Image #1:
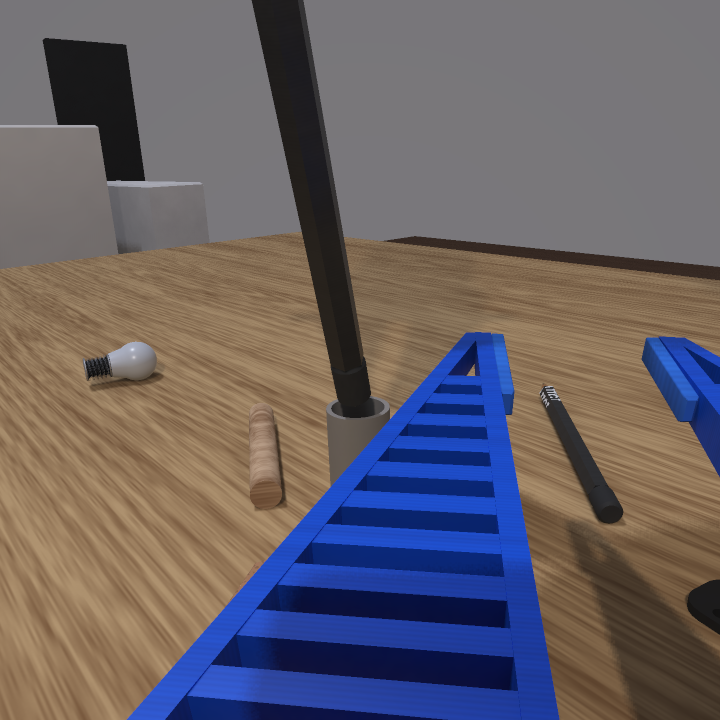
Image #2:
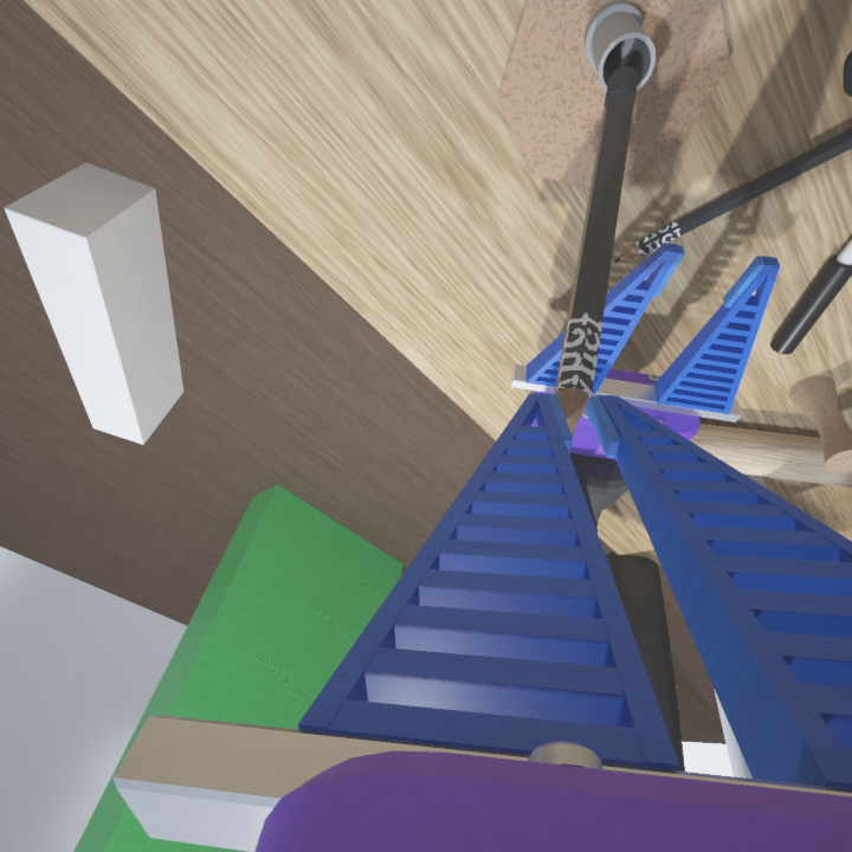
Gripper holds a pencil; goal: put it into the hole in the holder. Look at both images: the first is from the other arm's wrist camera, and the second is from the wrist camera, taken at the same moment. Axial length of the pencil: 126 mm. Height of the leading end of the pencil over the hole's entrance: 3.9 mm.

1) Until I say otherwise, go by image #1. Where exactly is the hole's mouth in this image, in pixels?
(357,407)
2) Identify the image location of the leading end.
(354,397)
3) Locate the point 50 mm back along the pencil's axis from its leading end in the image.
(320,221)
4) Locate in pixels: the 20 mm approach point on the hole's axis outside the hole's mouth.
(354,334)
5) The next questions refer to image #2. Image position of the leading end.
(623,78)
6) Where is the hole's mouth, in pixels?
(626,66)
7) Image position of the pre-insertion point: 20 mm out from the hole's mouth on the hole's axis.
(633,81)
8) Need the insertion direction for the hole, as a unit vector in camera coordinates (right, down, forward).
[0.19, -0.73, 0.66]
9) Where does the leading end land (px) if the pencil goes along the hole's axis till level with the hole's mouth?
(621,76)
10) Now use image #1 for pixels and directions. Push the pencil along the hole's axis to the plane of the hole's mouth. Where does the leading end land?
(355,411)
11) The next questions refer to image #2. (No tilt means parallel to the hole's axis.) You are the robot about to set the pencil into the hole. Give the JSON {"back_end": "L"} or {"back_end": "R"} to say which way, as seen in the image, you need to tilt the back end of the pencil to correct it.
{"back_end": "R"}
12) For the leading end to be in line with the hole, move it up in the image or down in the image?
Up
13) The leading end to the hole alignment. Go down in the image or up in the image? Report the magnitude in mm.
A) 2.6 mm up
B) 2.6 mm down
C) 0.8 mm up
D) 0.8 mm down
A
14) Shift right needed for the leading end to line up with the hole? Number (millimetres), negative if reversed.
0.6
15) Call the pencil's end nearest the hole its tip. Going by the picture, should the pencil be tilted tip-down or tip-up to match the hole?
tip-down
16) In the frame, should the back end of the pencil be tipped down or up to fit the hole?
up
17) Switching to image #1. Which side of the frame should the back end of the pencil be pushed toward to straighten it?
Right
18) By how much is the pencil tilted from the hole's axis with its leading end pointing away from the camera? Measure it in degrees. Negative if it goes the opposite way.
21
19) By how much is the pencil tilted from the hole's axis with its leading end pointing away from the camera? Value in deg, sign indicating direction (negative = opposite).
21
